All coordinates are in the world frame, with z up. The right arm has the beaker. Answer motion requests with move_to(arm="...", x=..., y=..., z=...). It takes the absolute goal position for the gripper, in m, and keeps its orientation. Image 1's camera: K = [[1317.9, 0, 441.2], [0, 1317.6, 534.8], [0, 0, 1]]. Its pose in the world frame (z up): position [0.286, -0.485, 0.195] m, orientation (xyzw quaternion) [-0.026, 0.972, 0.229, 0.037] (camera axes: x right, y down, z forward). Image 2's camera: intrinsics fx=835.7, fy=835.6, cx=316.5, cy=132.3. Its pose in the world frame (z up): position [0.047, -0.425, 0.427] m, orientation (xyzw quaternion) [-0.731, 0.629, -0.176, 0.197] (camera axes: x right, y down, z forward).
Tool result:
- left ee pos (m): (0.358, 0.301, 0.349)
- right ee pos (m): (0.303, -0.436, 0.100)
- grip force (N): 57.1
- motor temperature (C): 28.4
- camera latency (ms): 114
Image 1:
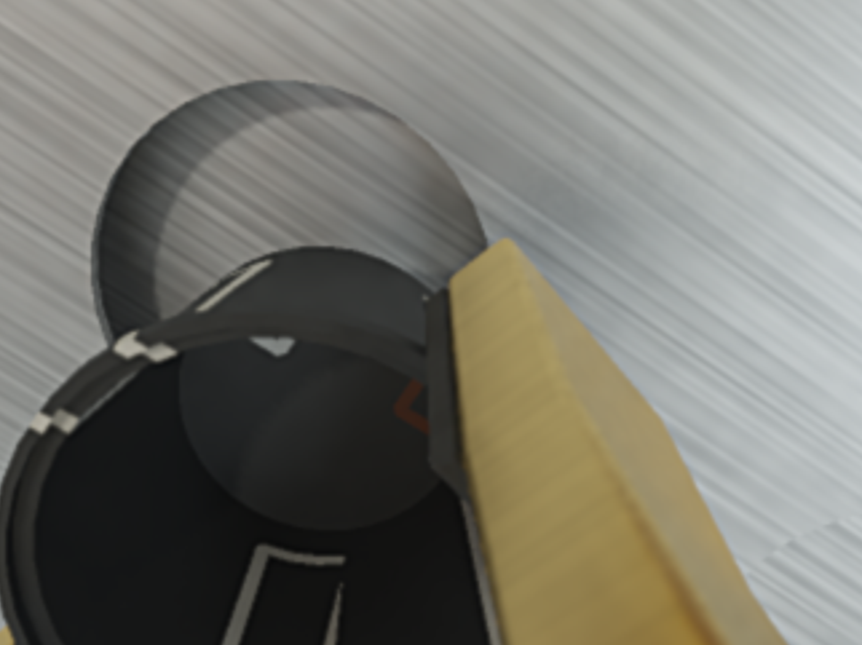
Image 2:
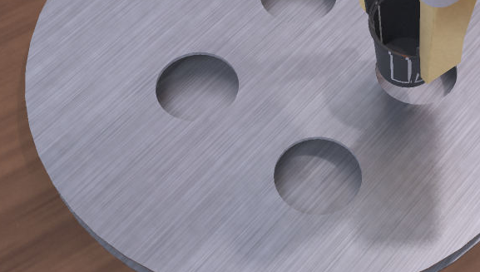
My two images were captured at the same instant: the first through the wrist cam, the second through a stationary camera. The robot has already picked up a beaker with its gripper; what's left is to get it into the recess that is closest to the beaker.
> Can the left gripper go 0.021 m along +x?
move_to(arm="left", x=0.379, y=0.301, z=0.349)

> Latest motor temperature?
28.4 C
